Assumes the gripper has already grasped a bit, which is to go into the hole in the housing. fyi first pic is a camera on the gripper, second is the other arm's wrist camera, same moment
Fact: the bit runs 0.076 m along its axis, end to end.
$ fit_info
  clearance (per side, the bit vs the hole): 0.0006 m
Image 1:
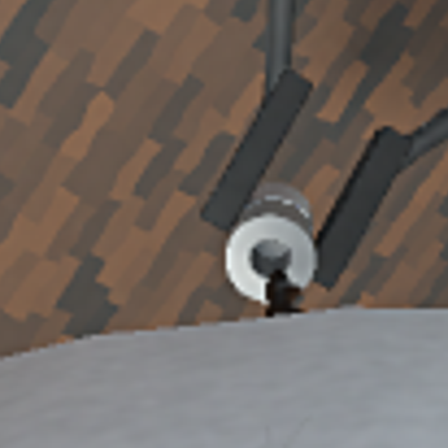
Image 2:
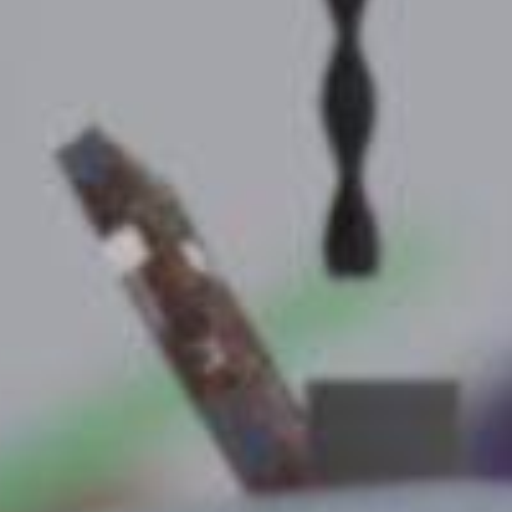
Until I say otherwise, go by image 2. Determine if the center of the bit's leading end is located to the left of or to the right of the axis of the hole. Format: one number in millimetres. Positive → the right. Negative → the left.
-4
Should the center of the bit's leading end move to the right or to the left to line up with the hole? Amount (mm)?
4 mm right
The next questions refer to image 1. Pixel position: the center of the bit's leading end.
(283, 284)
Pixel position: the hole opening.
(270, 259)
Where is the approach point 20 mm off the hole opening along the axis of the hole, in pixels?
(267, 283)
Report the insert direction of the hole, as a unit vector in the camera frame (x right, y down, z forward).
[-0.02, 0.04, 1.00]
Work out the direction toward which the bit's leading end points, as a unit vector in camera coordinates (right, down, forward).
[-0.06, 0.06, 1.00]
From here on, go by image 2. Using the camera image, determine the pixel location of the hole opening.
(381, 379)
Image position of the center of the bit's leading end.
(352, 278)
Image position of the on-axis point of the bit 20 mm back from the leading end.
(349, 119)
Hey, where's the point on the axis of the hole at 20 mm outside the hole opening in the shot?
(381, 219)
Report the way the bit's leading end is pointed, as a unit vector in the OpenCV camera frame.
[0.03, 0.98, -0.19]
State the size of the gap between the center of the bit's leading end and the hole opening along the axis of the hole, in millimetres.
13
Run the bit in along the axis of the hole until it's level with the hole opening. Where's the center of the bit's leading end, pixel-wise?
(352, 379)
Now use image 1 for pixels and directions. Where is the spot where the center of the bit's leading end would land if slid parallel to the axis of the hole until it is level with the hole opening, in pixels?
(283, 269)
